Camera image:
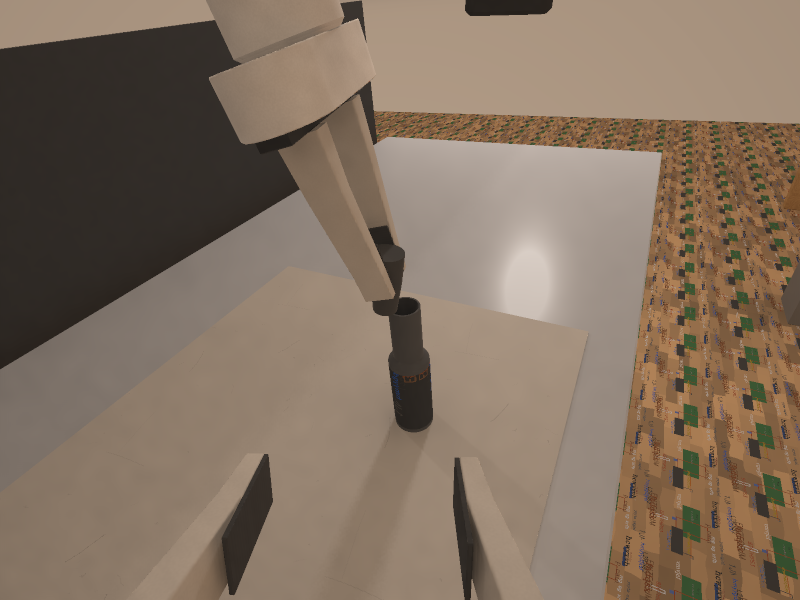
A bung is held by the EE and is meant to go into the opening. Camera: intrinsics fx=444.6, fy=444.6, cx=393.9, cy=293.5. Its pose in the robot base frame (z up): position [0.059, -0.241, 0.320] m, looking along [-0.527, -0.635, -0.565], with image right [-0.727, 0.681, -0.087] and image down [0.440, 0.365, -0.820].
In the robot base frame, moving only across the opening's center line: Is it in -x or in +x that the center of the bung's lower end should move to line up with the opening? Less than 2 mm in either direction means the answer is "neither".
-x
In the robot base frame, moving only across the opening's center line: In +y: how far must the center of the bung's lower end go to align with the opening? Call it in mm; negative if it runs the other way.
-3.1
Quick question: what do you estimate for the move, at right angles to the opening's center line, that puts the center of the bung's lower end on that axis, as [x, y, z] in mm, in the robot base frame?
[-20.4, -3.1, 0.0]
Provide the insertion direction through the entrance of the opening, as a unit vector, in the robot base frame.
[0.00, 0.00, -1.00]
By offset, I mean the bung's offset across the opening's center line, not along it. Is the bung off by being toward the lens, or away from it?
Toward the lens, 15.4 mm.
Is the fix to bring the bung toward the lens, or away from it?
Away from the lens, 15.4 mm.
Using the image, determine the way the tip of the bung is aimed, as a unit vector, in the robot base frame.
[0.08, -0.11, -0.99]
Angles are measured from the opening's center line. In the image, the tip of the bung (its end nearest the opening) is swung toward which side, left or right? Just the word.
left
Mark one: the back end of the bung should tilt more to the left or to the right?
left
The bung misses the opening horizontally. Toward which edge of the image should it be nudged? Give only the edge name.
right
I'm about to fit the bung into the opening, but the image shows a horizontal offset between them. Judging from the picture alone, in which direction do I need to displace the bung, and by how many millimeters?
Right, 13.8 mm.
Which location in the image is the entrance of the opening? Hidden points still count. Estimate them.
(404, 306)
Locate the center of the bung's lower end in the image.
(385, 308)
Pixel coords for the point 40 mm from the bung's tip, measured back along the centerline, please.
(387, 259)
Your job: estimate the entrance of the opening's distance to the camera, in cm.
33.1 cm
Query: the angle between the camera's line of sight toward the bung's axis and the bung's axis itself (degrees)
51.8°
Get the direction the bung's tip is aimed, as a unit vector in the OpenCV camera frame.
[-0.05, 0.81, 0.59]
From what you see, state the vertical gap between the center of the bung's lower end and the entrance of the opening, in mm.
11.3 mm
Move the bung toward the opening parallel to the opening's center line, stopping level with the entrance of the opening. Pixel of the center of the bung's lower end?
(386, 321)
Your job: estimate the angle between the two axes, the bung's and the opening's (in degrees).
7.8°
